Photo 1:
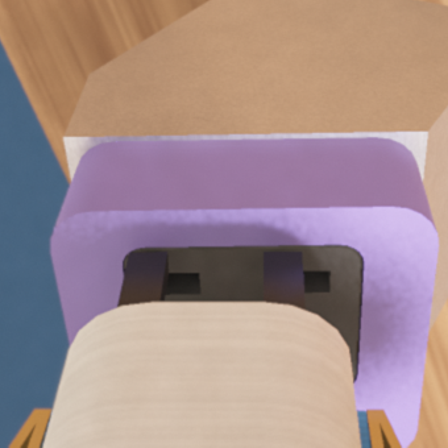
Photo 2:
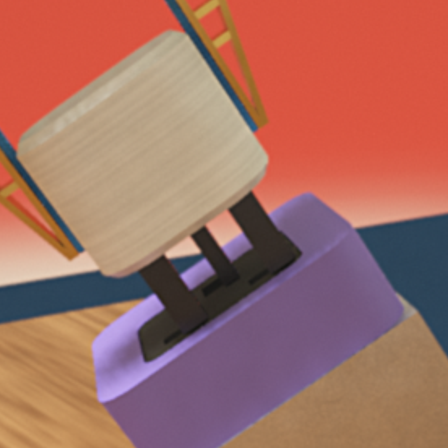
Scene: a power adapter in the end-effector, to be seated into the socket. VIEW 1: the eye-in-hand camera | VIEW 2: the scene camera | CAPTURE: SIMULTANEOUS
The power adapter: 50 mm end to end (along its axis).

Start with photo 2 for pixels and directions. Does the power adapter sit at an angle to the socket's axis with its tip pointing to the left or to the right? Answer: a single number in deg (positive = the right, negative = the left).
0
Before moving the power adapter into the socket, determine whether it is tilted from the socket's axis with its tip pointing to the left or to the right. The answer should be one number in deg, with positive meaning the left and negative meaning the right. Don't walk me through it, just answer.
0
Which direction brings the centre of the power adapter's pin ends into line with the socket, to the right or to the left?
left
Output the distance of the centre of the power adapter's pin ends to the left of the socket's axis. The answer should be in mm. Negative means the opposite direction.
-4
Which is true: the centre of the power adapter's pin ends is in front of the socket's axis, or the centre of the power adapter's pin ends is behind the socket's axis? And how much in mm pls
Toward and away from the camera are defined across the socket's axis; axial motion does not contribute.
in front, 6 mm
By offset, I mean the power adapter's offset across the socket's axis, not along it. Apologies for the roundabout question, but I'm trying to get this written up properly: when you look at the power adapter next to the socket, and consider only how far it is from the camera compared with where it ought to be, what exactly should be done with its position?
Move it farther from the camera
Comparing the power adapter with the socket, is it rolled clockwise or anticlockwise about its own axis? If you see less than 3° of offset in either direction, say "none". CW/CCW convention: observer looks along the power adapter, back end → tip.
none
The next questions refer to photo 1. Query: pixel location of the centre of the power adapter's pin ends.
(217, 301)
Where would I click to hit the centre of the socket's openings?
(245, 323)
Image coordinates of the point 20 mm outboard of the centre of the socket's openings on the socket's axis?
(242, 417)
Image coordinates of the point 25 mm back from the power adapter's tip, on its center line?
(209, 423)
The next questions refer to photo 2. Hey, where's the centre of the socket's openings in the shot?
(215, 294)
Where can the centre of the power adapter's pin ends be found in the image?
(235, 286)
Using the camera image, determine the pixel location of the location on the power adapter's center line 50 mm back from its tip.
(96, 86)
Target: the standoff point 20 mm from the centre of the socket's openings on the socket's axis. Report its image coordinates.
(163, 218)
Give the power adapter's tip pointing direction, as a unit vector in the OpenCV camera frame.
[0.55, 0.76, 0.35]
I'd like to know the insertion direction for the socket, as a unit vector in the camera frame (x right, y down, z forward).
[0.54, 0.76, 0.36]
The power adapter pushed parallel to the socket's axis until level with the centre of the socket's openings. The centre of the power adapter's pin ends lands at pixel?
(236, 287)
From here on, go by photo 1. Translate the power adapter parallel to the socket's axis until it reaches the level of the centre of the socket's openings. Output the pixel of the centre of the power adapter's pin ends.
(218, 300)
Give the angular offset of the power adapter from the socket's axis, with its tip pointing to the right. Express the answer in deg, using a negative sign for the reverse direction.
0
